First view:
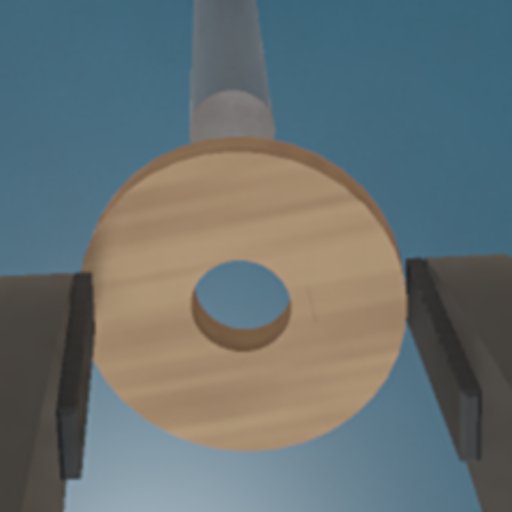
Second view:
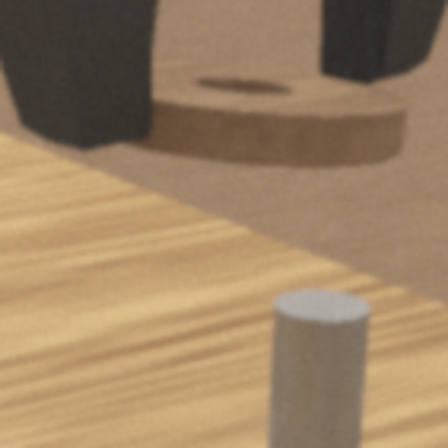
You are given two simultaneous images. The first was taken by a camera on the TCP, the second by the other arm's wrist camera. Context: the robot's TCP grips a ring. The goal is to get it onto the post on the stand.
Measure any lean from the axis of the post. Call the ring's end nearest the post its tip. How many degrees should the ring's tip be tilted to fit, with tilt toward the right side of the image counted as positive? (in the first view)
-4.5°
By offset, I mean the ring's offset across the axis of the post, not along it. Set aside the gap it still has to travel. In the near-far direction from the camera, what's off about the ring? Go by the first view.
It's too far from the camera.
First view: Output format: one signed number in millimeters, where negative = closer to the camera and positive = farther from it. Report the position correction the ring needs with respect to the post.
-9.4
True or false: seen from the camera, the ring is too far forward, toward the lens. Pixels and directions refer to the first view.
False
